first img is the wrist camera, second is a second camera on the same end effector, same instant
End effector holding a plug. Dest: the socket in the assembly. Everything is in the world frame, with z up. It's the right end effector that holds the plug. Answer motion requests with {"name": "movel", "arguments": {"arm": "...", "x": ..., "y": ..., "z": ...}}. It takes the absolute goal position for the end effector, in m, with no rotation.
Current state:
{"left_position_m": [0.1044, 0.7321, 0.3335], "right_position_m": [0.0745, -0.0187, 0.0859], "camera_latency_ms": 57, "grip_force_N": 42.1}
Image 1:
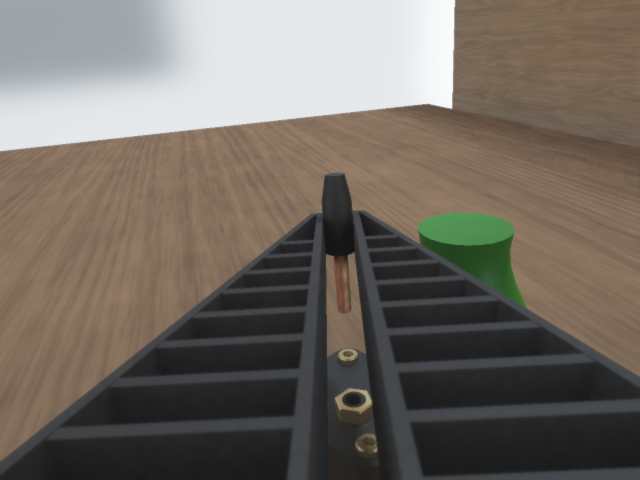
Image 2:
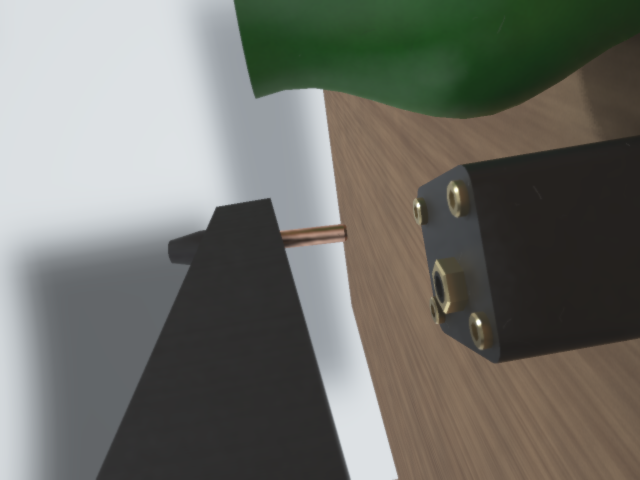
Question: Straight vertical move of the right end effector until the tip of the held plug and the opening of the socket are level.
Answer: {"name": "movel", "arguments": {"arm": "right", "x": 0.0745, "y": -0.0187, "z": 0.0716}}
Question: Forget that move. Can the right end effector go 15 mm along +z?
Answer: {"name": "movel", "arguments": {"arm": "right", "x": 0.0745, "y": -0.0187, "z": 0.1009}}
